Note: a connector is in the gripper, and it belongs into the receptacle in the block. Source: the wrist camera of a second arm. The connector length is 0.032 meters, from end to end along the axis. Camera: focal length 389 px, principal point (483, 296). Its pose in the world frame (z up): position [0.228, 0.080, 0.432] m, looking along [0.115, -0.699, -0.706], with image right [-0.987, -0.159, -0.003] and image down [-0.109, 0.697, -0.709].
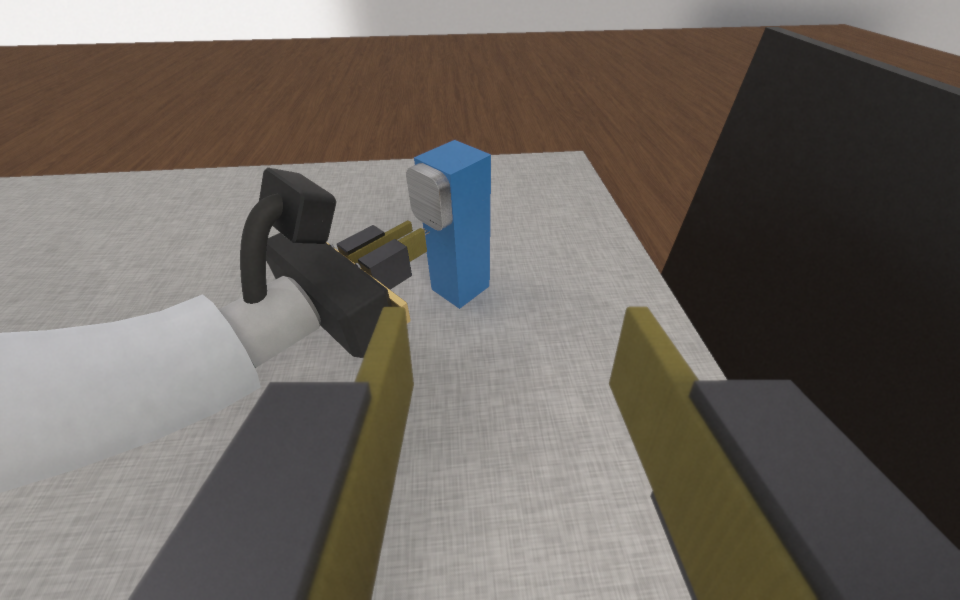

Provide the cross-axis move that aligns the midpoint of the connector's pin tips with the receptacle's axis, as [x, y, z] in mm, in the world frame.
[-0.2, 0.1, 4.7]

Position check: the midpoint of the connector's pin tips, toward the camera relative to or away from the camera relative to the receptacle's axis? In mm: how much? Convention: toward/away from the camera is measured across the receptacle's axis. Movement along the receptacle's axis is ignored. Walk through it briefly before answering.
Leading end at (427, 230), receptacle at (433, 222)
Gap along the axis ≈ 7.6 mm
Pushed straight in, it lands at (433, 226)
Its miss has a component of 1.9 px away from the camera
Scale that way ≈ 0.59 px/mm
Offset = 1.9 / 0.59 = 3.2 mm
=> 3.2 mm away

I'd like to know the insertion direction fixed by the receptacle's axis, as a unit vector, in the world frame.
[-0.55, -0.83, 0.00]

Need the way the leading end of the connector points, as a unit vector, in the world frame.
[-0.55, -0.83, 0.00]

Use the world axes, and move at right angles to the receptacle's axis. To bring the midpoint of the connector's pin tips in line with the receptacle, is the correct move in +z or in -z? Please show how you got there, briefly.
Move down in the image ≈ -3.4 mm, along [-0.54, 0.36, -0.76]
Move away from the camera ≈ -3.3 mm, along [0.63, -0.42, -0.65]
z: -3.4 × -0.76 + -3.3 × -0.65 = 4.7 mm
=> +z
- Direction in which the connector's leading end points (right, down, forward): [0.68, -0.52, 0.52]
